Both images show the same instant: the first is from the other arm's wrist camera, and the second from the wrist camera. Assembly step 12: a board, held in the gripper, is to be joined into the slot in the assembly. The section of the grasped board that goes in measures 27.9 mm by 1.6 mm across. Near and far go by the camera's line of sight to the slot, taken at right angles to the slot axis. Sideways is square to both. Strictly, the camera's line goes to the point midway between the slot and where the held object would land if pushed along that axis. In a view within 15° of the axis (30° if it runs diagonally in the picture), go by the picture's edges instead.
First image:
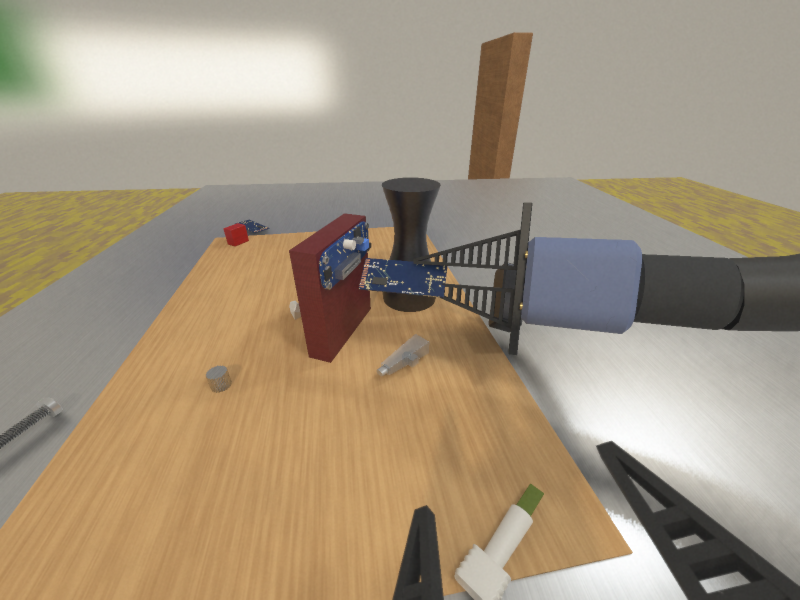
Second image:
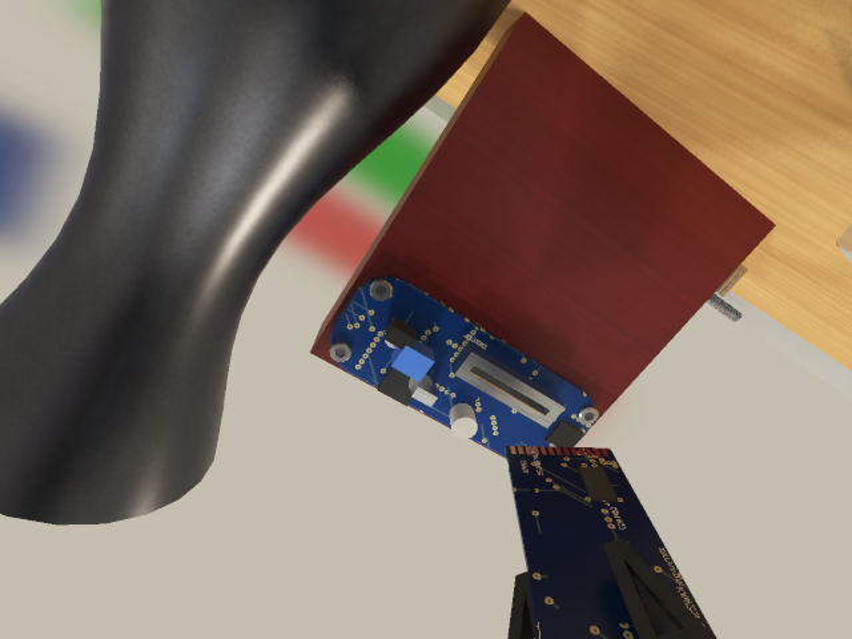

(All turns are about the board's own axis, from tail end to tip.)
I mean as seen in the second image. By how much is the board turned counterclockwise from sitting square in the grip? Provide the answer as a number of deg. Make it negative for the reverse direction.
-28

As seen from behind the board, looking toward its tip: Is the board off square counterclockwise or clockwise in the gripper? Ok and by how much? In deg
Clockwise, 28 degrees

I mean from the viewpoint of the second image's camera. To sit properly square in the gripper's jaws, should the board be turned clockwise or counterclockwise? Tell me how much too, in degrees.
Counterclockwise, 28 degrees
